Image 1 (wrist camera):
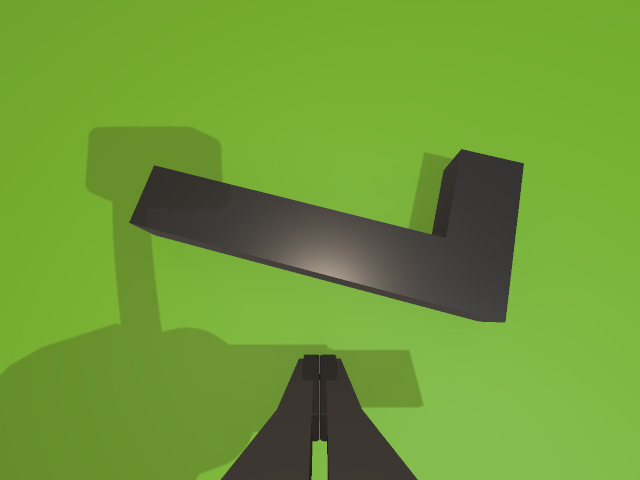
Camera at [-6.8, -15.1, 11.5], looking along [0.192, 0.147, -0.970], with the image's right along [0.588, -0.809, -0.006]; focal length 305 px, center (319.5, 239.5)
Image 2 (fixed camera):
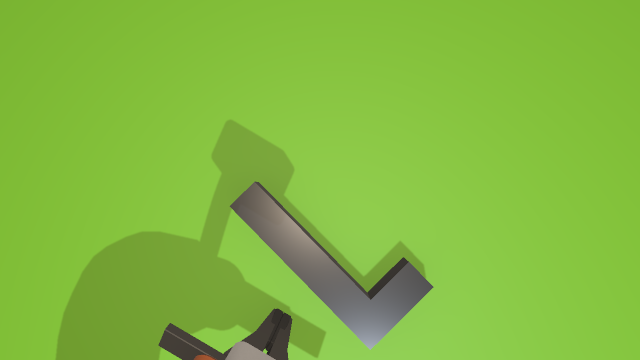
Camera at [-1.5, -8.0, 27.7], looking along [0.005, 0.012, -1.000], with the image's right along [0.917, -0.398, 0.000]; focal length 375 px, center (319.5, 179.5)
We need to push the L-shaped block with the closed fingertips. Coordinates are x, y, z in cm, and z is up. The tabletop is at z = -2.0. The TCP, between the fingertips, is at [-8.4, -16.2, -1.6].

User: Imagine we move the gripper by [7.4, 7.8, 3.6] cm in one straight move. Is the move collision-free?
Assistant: No.

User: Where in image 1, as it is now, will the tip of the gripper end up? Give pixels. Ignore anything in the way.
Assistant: [266, 73]

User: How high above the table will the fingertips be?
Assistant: 4.1 cm

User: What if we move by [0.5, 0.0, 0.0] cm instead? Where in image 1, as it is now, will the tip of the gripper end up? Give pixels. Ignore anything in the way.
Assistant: [327, 354]
